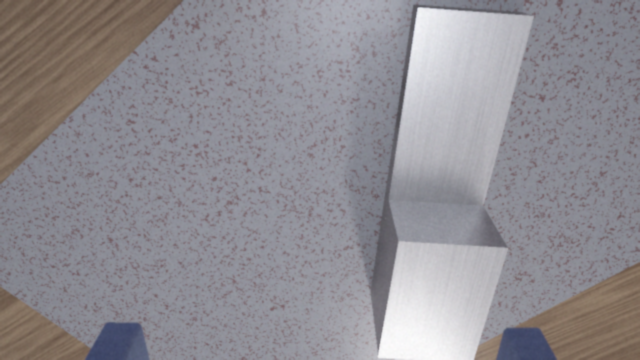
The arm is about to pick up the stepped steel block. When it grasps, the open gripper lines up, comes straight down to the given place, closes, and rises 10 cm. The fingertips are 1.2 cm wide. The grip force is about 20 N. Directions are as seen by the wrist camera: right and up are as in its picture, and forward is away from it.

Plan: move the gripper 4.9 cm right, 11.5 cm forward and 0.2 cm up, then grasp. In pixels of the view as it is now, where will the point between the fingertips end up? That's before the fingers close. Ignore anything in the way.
[433, 247]

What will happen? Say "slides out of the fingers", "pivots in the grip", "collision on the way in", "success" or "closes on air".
success
